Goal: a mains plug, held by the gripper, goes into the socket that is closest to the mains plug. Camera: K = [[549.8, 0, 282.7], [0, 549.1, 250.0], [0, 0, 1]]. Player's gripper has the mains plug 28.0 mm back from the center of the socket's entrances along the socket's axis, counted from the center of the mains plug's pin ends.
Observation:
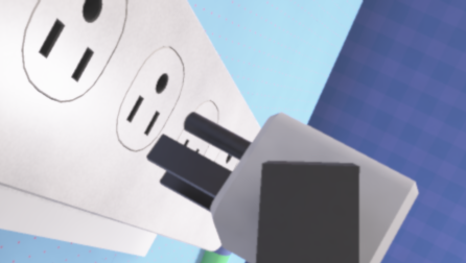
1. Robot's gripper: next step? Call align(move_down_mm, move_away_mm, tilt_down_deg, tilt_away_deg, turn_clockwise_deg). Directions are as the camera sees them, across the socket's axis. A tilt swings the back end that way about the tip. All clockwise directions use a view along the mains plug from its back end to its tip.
align(-11.7, -4.8, -1, -1, -13)

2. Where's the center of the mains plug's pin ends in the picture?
[173, 141]

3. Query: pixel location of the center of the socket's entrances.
[79, 31]

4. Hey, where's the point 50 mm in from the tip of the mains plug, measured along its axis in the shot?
[375, 251]

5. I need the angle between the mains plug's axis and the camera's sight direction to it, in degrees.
67°

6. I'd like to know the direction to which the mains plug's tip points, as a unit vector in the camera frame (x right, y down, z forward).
[-0.86, -0.49, 0.13]

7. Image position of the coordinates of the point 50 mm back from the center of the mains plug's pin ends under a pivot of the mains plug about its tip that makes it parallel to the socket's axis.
[377, 248]

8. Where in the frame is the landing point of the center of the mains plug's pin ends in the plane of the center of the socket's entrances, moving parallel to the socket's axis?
[70, 87]

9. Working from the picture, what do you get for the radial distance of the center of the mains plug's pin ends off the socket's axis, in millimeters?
12.7 mm
